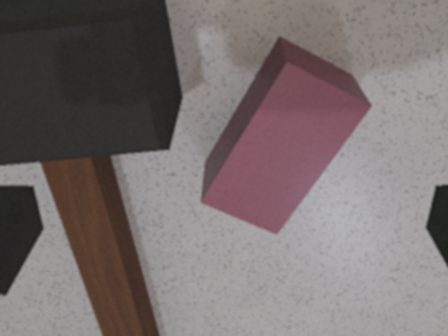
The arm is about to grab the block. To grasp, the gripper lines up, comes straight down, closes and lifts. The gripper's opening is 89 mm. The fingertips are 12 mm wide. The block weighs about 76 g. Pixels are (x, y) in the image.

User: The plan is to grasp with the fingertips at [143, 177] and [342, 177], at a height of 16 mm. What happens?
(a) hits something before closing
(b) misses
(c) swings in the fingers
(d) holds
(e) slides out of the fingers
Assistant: d
